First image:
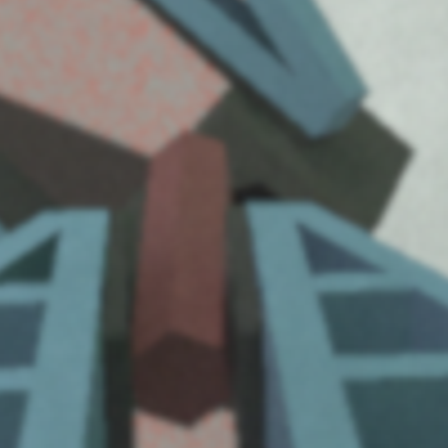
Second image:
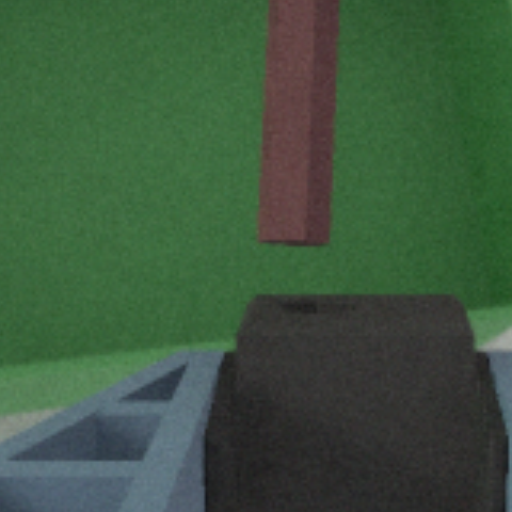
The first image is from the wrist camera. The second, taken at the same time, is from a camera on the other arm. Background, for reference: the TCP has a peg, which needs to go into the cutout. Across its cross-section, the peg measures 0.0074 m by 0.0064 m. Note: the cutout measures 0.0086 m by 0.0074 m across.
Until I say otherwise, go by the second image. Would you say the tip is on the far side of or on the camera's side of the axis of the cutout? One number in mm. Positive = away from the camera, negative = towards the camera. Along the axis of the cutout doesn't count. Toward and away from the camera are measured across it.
-7.3
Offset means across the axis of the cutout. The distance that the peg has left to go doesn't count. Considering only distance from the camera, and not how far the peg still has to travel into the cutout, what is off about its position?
It is too close to the camera
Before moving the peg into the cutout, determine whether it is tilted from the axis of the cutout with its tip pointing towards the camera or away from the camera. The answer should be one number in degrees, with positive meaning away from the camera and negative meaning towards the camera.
-13
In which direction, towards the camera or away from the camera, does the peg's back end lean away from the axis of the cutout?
away
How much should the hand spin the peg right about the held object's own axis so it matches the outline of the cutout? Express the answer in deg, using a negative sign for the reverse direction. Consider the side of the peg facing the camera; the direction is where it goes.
-20
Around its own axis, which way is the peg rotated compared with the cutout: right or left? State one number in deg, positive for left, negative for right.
-20
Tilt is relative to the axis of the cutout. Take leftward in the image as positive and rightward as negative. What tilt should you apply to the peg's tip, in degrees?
-3°
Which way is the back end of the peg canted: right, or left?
It's canted right.
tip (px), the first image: [191, 168]
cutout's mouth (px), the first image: [251, 227]
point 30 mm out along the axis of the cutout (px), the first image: [198, 292]
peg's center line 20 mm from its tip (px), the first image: [187, 248]
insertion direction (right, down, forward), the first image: [0.17, -0.02, 0.99]
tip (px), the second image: [293, 243]
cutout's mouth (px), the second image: [316, 306]
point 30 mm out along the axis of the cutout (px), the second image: [316, 15]
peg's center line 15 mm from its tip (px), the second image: [299, 93]
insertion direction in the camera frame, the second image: [0.00, 1.00, 0.07]
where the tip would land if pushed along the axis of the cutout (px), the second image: [293, 319]
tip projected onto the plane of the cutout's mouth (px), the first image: [205, 157]
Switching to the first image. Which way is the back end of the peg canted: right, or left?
It's canted right.
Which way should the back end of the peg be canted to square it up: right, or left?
It should be canted left.
